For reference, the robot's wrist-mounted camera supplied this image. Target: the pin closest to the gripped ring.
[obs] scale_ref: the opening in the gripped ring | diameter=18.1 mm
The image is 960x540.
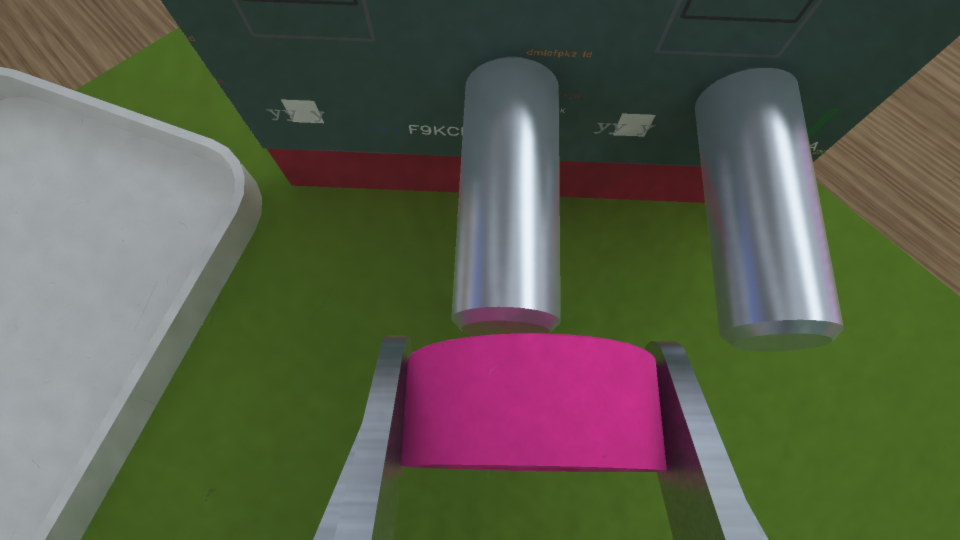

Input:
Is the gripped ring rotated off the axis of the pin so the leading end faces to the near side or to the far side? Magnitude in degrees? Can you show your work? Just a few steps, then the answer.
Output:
If it were straight, the gripped ring would be seen about 81° from end-on
It's seen about 78° from end-on
Its tail end leans 81 - 78 = 3° to the near side, so its leading end points to the far side
So: Far side, 3°

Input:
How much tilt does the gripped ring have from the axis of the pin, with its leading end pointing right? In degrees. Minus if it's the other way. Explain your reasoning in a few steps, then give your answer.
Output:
Leading end at (529, 363)
10 mm back along its center line: (530, 430)
If it were straight, that would be at (528, 430)
The difference has a component of 1.7 px right
At about 6.74 px/mm, that's 1.7 / 6.74 = 0.3 mm
Its tail end leans asin(0.3 / 10) = 2° that way, so its leading end points left
So: -2

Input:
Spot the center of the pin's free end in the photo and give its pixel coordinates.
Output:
(505, 331)

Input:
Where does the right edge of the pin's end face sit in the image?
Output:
(549, 332)

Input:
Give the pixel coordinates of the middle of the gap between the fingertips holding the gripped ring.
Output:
(527, 351)

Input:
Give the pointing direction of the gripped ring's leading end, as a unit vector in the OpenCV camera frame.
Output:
[0.02, -0.93, 0.37]

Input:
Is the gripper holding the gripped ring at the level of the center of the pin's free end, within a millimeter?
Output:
No

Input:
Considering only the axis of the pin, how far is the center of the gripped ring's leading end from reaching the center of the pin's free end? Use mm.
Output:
5.0 mm

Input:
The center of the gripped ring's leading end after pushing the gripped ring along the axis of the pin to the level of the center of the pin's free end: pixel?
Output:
(529, 332)

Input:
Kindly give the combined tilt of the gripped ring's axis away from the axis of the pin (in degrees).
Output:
3°
